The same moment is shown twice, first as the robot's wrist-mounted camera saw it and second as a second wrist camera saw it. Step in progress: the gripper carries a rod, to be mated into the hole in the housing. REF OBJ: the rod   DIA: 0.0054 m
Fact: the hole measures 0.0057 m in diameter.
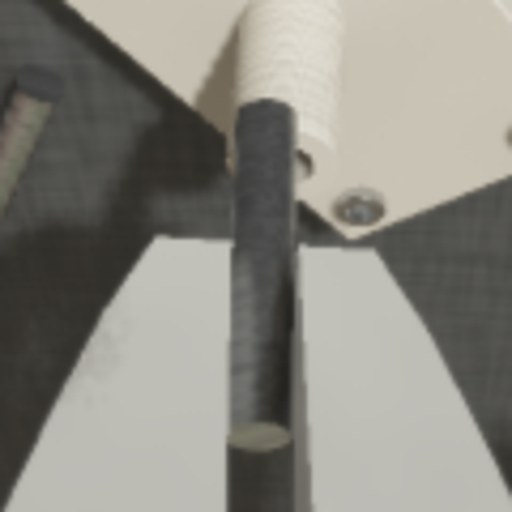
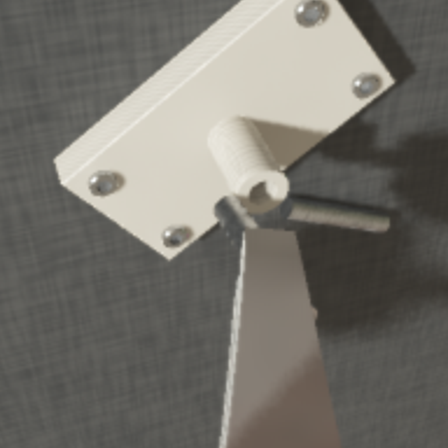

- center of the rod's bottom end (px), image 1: (267, 117)
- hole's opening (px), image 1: (283, 166)
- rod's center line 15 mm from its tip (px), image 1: (261, 268)
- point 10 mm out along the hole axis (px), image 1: (277, 255)
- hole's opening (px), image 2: (262, 192)
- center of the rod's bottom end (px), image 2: (226, 207)
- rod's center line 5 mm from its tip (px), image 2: (237, 223)
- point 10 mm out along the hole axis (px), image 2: (282, 228)
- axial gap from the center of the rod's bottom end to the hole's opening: 0.4 mm
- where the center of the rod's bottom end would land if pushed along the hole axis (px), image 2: (225, 205)
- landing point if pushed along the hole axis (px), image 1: (267, 113)
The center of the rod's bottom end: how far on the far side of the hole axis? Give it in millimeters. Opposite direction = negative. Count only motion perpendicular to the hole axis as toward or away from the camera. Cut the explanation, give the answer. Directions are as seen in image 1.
-7.0
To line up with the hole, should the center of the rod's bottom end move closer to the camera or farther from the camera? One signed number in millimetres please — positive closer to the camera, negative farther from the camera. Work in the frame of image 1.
-7.0
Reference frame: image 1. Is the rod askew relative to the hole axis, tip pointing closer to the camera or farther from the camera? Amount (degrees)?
5° closer
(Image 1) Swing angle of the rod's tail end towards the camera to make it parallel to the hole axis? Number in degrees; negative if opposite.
5
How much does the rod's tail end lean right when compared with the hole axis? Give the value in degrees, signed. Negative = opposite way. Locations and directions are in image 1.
2
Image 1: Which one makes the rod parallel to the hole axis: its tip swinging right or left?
right
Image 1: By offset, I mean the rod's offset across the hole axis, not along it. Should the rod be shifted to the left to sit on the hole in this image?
No
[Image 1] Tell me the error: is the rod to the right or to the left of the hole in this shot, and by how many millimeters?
To the left, 1.7 millimeters
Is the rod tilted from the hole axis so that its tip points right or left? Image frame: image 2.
left
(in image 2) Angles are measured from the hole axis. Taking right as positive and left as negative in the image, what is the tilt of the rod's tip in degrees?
-6°
